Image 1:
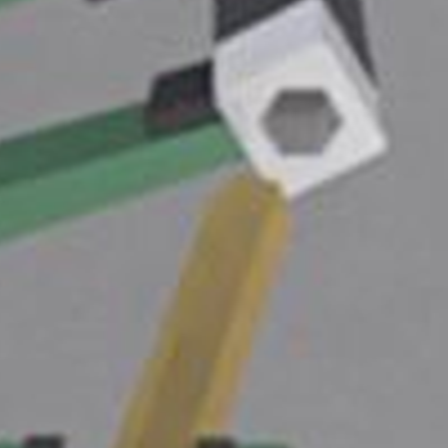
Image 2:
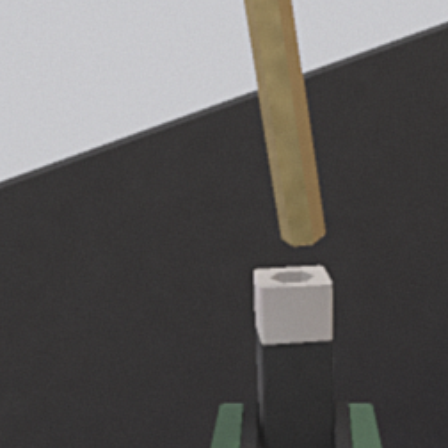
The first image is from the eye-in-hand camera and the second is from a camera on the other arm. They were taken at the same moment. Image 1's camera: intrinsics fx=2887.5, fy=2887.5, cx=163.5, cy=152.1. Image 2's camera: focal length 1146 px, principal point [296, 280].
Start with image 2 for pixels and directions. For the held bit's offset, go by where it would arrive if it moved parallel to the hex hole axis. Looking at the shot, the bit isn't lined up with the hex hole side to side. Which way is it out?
Right
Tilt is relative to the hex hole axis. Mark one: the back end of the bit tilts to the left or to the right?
left
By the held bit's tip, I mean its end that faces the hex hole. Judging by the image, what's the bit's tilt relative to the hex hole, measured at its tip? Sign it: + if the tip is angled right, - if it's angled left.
7°
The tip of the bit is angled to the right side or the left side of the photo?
It is angled to the right side.
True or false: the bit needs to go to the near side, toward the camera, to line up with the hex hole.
False
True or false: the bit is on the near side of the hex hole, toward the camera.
True
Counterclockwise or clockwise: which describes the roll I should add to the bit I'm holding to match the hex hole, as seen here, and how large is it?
Counterclockwise, 11°.
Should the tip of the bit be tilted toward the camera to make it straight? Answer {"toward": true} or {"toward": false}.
{"toward": true}
